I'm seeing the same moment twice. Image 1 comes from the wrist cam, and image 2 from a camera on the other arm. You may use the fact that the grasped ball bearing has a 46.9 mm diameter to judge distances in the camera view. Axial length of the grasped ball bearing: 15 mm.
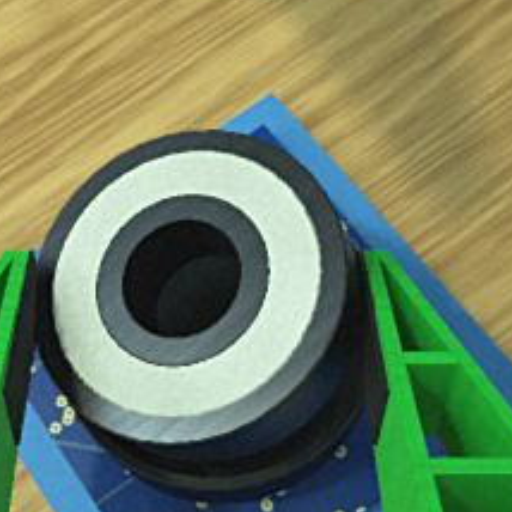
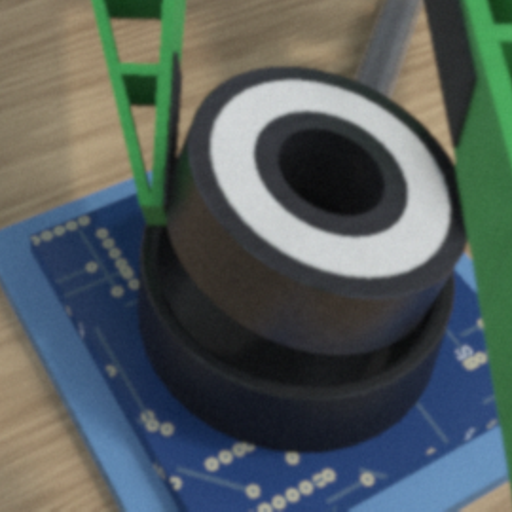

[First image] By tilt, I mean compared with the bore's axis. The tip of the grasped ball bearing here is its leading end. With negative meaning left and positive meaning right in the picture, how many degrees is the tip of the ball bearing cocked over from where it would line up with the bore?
12°
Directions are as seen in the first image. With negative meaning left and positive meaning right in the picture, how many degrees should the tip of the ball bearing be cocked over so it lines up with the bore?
-12°
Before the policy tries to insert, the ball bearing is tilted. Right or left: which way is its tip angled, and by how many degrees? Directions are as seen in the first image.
Right, 12 degrees
